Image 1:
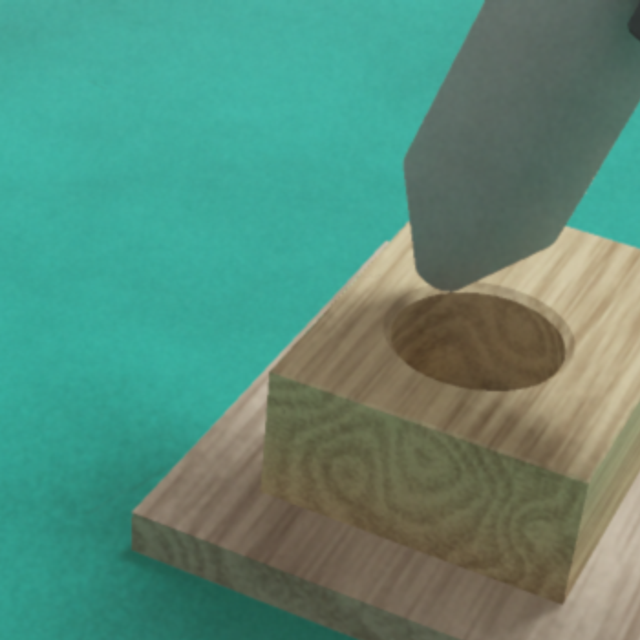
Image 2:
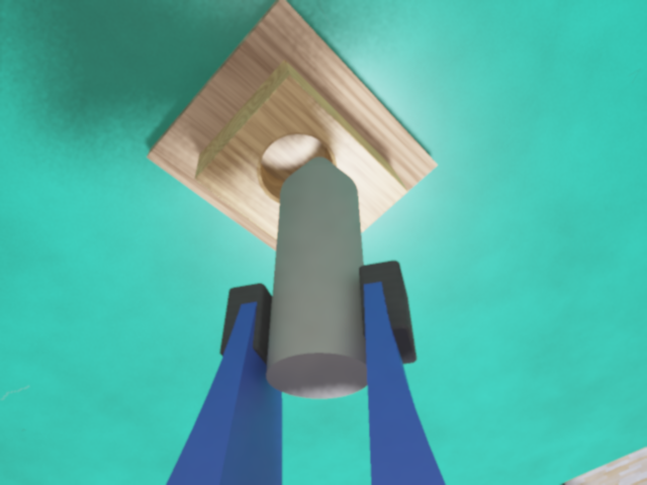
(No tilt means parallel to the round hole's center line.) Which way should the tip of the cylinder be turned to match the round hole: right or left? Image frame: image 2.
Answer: Left
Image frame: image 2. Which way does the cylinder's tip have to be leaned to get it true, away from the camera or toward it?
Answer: Away
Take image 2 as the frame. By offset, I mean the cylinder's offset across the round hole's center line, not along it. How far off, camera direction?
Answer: 2.6 mm too close to the camera.
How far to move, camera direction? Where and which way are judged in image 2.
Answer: 2.6 mm away from the camera.
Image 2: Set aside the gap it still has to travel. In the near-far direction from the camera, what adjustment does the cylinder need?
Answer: Move it farther from the camera.
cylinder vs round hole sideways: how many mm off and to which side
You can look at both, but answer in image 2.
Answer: 7.8 mm, right
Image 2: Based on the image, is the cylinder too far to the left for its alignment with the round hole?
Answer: No
